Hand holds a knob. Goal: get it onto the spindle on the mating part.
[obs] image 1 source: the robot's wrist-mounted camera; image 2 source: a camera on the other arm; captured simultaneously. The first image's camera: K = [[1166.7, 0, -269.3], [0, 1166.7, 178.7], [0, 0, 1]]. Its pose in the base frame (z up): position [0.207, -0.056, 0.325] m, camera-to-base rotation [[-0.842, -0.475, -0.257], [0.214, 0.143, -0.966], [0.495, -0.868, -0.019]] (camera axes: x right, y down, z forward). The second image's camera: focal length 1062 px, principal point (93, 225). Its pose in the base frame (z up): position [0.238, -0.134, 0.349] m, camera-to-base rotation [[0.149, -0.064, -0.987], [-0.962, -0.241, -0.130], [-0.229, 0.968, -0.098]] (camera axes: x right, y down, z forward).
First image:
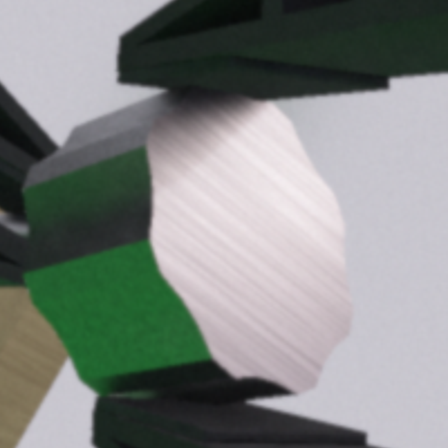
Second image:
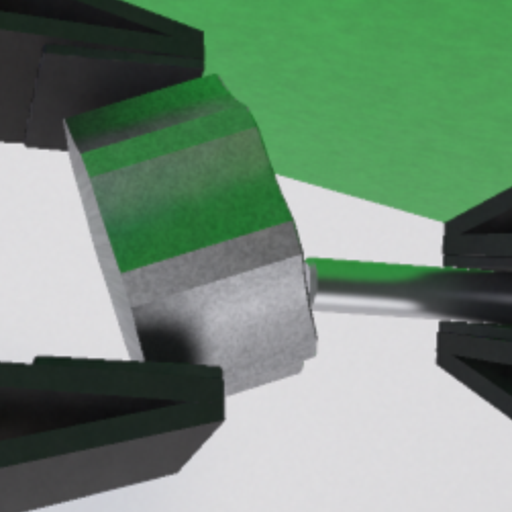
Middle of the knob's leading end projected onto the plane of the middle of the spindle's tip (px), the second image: (329, 228)
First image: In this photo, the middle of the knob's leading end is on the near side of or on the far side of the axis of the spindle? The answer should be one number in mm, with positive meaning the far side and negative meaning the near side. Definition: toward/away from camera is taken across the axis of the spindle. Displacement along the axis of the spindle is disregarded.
-8
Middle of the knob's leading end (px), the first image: (123, 265)
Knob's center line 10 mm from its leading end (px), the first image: (205, 243)
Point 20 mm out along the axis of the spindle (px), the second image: (115, 269)
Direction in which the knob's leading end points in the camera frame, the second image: [0.95, -0.29, 0.05]
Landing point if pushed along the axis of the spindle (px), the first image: (82, 260)
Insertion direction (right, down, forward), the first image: [-0.29, 0.00, 0.96]
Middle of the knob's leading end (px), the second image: (258, 223)
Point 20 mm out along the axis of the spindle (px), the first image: (281, 257)
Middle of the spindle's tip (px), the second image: (302, 283)
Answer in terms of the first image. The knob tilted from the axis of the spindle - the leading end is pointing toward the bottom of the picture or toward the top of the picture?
Down
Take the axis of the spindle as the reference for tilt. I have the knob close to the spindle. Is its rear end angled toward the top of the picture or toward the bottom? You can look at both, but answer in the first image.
Top
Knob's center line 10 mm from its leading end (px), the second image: (161, 253)
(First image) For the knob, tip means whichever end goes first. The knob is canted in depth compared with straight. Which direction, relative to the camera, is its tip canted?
Toward the camera
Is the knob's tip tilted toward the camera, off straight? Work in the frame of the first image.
Yes.
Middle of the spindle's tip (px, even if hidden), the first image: (148, 246)
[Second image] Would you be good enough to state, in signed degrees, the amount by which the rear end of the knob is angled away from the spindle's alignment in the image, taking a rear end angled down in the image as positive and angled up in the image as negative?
+21°
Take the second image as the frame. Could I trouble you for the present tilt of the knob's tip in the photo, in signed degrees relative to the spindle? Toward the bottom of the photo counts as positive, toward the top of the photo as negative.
-21°
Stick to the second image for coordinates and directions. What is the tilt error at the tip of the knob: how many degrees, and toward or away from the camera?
5° toward the camera
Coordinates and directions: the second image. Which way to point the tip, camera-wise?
Away from the camera.
